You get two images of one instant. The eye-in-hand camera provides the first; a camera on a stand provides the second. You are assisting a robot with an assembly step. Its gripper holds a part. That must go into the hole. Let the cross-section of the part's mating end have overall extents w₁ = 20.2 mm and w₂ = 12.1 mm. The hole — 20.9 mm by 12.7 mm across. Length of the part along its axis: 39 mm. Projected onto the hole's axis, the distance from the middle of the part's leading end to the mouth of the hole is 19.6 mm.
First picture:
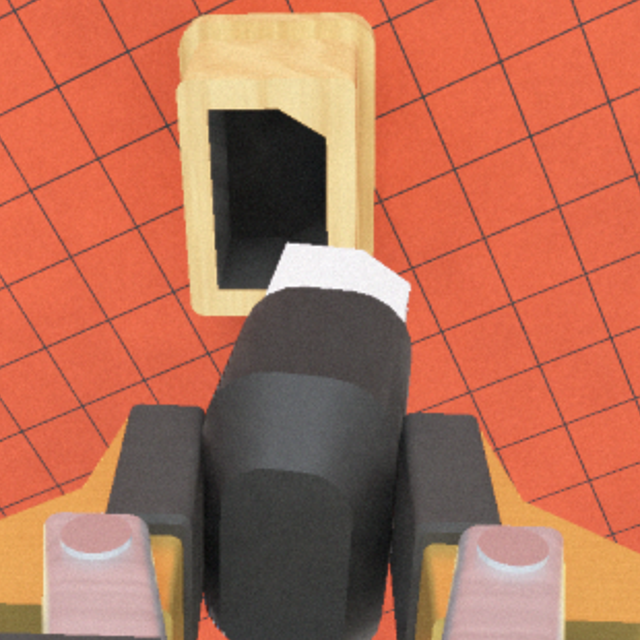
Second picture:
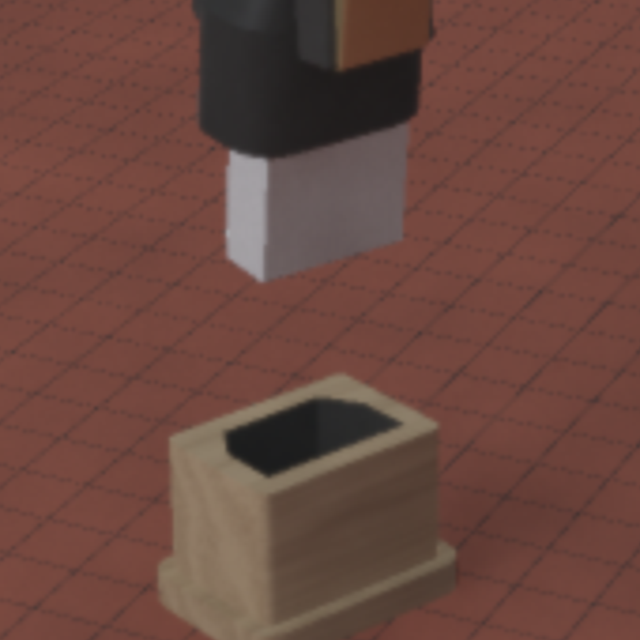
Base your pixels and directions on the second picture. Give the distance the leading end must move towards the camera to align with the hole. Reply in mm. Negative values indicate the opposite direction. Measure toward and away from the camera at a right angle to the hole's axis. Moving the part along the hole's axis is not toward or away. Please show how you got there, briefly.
The second picture: leading end at [303, 242], hole at [303, 432]
The first picture: leading end at [343, 342], hole at [269, 202]
Let g be the gap along the axis, d the offset away from the second picture's camera, and s the offset to the right in the second picture
s ≈ 0.6 mm
In the second picture it looks 22.6 mm out along the axis: 0.89 g + 0.46 d = 22.6
In the first picture it looks 9.9 mm across the axis (right is positive): 0.9 d - 0.43 s = 9.9
Solving: g = 19.6 mm, d = 11.3 mm
Answer: 11.3

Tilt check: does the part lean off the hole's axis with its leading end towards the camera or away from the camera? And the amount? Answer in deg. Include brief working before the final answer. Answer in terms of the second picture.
Leading end at [303, 242]
20 mm back along its center line: [310, 91]
If it were straight, that would be at [299, 86]
The difference has a component of 4.6 px towards the camera
At about 3.04 px/mm, that's 4.6 / 3.04 = 1.5 mm
Its rear end leans asin(1.5 / 20) = 4° that way, so its leading end points away from the camera
Answer: Away, 4°

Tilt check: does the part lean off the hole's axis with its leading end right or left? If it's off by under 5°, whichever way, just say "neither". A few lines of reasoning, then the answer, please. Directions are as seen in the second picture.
Leading end at [303, 242]
20 mm back along its center line: [310, 91]
If it were straight, that would be at [299, 86]
The difference has a component of 10.1 px right
At about 8.54 px/mm, that's 10.1 / 8.54 = 1.2 mm
Its rear end leans asin(1.2 / 20) = 3° that way, so its leading end points left
Answer: neither

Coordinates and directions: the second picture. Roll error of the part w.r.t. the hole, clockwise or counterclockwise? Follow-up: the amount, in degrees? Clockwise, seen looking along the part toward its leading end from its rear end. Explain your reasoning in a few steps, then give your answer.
Across its leading end, its midline runs from [233, 263] to [371, 222]
Matched to the hole, that would run from [237, 265] to [368, 220]
So it's rolled about 4° clockwise
Answer: Clockwise, 4°
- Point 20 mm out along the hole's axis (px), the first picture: [255, 274]
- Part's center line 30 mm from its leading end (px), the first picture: [300, 506]
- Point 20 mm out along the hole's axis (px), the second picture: [299, 278]
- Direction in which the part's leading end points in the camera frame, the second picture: [0.00, 0.90, 0.43]
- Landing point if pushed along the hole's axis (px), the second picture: [307, 389]
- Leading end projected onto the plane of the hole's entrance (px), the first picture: [347, 266]
